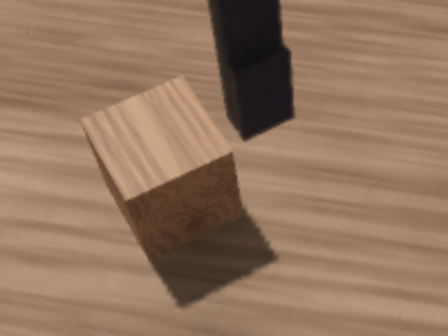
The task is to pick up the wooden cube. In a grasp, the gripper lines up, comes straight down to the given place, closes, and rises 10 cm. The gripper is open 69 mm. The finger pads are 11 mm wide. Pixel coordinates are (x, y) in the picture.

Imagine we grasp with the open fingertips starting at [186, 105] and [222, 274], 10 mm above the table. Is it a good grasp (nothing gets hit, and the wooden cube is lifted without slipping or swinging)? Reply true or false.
true
